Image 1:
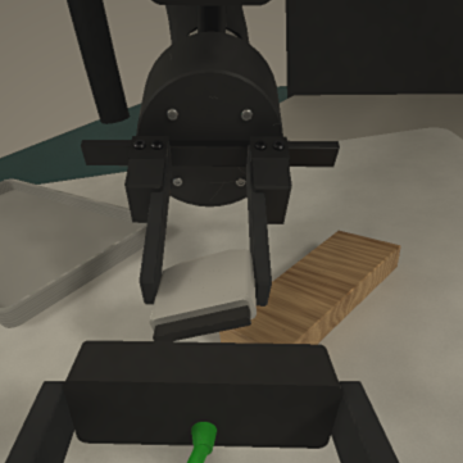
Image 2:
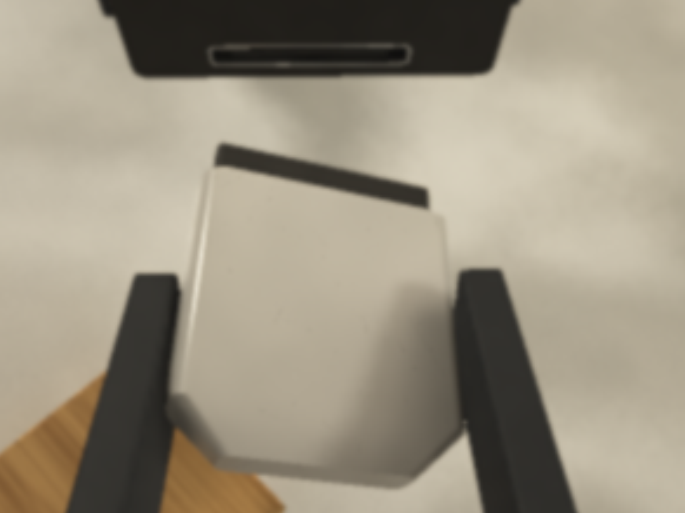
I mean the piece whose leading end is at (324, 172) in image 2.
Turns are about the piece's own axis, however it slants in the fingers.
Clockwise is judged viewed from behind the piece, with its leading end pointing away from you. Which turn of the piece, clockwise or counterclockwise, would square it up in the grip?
counterclockwise
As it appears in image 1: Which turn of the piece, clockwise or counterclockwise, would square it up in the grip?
clockwise
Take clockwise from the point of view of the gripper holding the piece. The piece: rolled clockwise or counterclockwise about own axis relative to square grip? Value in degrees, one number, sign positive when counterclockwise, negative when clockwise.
-18
